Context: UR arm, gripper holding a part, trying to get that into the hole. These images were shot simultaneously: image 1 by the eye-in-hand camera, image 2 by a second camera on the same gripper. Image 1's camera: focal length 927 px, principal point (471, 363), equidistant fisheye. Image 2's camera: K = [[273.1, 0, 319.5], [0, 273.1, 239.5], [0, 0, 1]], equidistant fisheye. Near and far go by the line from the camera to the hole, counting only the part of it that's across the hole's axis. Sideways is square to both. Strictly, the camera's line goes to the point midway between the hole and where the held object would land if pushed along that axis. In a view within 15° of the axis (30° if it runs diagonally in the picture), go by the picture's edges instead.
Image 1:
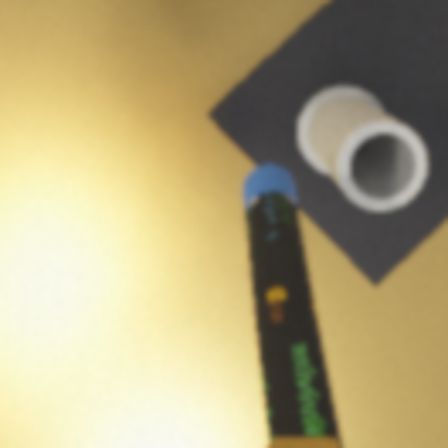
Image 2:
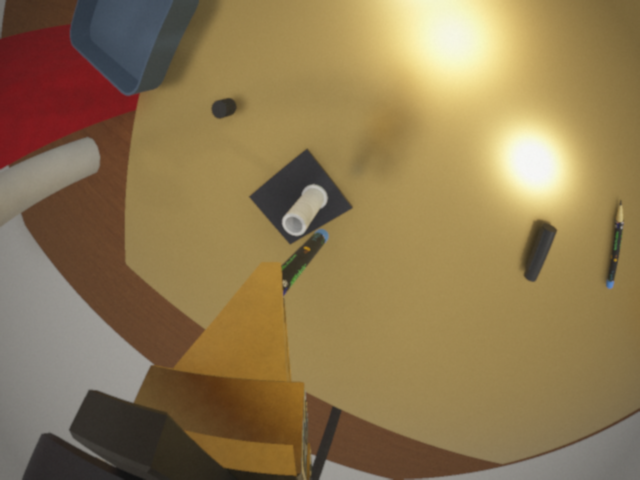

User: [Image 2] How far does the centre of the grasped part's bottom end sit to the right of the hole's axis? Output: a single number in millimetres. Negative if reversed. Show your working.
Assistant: Leading end at (322, 235), hole at (293, 225)
Gap along the axis ≈ 7.2 mm
Pushed straight in, it lands at (325, 229)
Its miss has a component of 29.0 px to the right
Scale that way ≈ 1.47 px/mm
Offset = 29.0 / 1.47 = 19.7 mm
Answer: +19.7
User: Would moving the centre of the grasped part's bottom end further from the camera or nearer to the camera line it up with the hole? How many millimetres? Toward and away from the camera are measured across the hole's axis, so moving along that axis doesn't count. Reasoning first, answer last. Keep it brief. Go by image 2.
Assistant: Image 2: leading end at (322, 235), hole at (293, 225)
Image 1: leading end at (268, 185), hole at (383, 166)
Let g be the gap along the axis, d the offset away from image 2's camera, and s the offset to the right in image 2
s ≈ 19.7 mm
In image 2 it looks -5.5 mm out along the axis: 0.62 g + 0.78 d - 0.07 s = -5.5
In image 1 it looks 16.0 mm across the axis (down is positive): -0.96 d + 0.27 s = 16.0
Solving: g = 7.4 mm, d = -11.1 mm
Answer: Further, 11.1 mm
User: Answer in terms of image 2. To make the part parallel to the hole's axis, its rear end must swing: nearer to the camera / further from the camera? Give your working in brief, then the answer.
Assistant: Leading end at (322, 235)
50 mm back along its center line: (297, 262)
If it were straight, that would be at (293, 287)
The difference has a component of 19.3 px nearer to the camera
At about 1.38 px/mm, that's 19.3 / 1.38 = 14.0 mm
Its rear end leans asin(14.0 / 50) = 16° that way, so its leading end points further from the camera
Answer: Further
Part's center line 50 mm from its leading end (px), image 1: (292, 363)
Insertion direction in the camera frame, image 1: [-0.29, -0.38, 0.88]
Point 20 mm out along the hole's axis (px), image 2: (282, 240)
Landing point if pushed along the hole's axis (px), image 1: (264, 177)
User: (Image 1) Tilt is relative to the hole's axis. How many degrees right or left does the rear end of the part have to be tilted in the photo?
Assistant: 2° right.
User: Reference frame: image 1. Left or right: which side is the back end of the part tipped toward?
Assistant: Left
